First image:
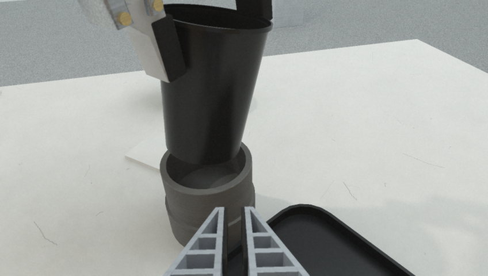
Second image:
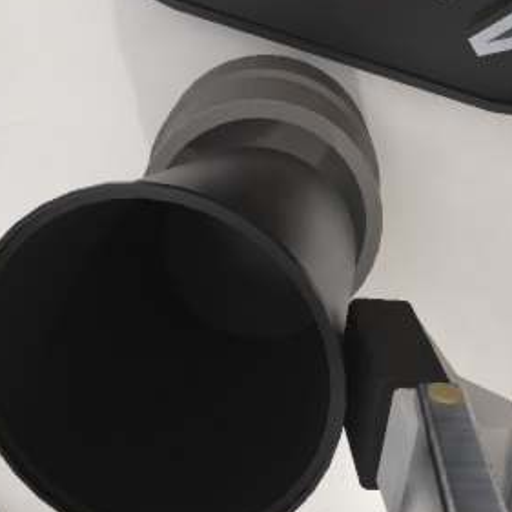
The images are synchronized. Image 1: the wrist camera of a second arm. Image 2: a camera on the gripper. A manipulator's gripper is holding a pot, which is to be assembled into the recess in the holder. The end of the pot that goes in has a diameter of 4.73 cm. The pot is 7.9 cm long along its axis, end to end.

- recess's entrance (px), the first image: [206, 159]
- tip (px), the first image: [203, 143]
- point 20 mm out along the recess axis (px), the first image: [203, 136]
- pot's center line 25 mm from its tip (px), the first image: [206, 108]
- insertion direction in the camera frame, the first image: [0.02, 0.80, 0.60]
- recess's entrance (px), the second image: [258, 226]
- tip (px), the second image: [255, 248]
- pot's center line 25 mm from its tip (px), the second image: [229, 279]
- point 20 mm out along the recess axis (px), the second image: [254, 254]
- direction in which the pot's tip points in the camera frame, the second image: [0.23, -0.37, 0.90]
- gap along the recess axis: 13.9 mm
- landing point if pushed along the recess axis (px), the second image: [257, 229]
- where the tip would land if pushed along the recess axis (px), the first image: [205, 159]

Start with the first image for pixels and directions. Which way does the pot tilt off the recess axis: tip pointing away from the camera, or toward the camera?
toward

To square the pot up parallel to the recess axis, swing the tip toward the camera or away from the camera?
away

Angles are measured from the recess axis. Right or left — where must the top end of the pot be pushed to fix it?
It must be pushed to the left.

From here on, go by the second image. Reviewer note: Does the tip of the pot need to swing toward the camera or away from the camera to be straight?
The tip needs to swing 3° toward the camera.

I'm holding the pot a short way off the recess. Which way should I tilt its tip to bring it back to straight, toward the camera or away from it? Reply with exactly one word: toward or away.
toward
